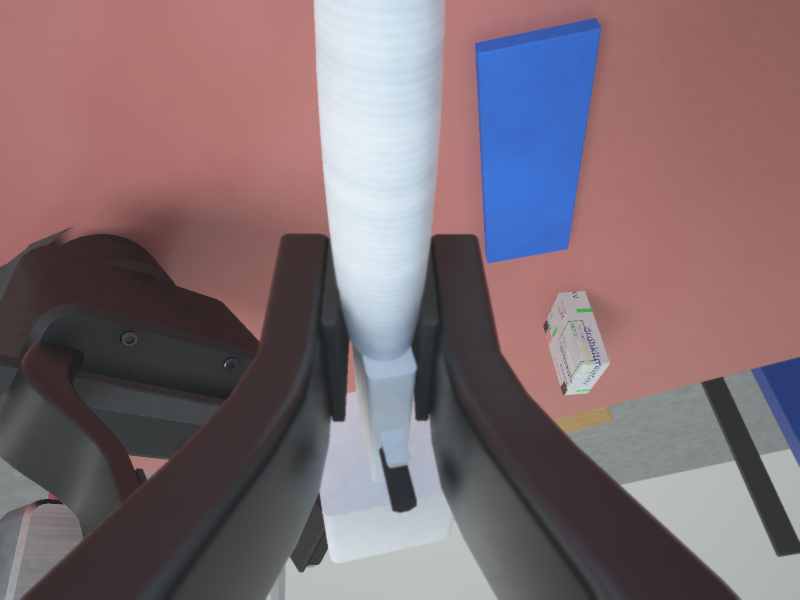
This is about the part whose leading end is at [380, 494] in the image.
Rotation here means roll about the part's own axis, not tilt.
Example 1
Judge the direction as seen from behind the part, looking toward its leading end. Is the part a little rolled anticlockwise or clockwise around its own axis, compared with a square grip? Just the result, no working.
anticlockwise
